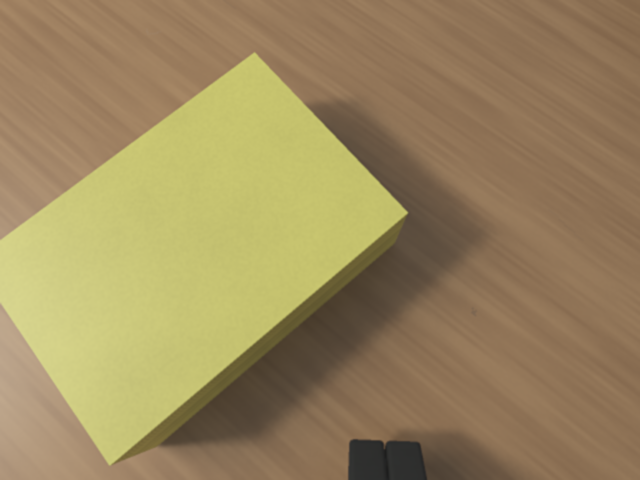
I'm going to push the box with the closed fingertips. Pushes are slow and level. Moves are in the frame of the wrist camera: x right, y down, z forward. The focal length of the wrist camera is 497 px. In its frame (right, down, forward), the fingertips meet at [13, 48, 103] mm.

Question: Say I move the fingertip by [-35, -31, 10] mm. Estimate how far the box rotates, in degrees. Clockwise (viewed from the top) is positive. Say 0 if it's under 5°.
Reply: 15

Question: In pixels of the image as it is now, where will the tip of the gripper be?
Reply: [221, 314]
